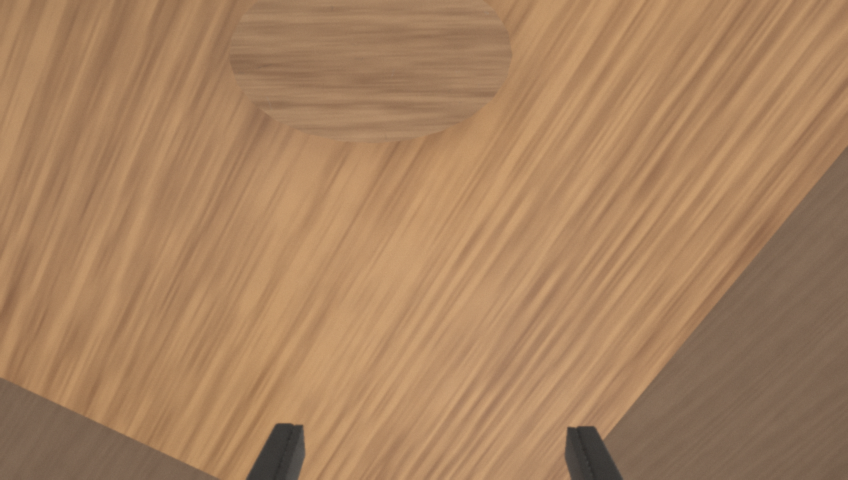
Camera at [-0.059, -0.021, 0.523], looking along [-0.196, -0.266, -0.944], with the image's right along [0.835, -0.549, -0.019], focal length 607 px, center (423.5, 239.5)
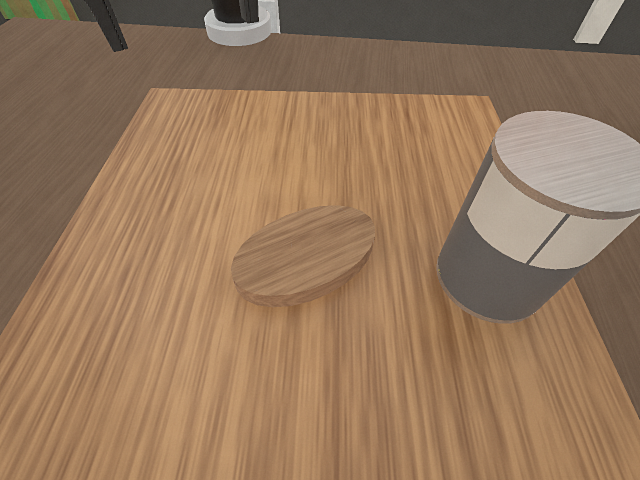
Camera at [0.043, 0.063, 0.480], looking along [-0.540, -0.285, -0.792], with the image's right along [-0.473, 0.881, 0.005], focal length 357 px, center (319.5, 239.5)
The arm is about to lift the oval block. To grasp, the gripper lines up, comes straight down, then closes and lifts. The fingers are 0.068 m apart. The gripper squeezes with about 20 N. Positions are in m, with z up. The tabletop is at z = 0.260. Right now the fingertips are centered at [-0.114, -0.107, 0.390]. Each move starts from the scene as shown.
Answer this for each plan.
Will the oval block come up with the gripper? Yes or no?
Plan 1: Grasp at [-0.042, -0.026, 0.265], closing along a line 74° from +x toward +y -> No
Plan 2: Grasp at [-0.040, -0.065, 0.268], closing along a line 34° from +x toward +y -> No
